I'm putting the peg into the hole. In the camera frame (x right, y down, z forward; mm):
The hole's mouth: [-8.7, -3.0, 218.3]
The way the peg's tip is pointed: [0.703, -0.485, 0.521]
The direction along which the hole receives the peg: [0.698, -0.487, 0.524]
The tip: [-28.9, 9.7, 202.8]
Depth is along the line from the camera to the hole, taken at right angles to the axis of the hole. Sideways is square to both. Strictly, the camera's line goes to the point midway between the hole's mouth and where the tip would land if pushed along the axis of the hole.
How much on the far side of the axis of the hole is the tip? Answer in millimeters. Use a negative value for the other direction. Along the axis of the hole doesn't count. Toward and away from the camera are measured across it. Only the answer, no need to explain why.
-1
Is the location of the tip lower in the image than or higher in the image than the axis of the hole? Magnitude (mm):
1 mm higher
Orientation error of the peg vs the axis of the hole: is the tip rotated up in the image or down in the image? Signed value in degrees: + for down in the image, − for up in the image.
0.3
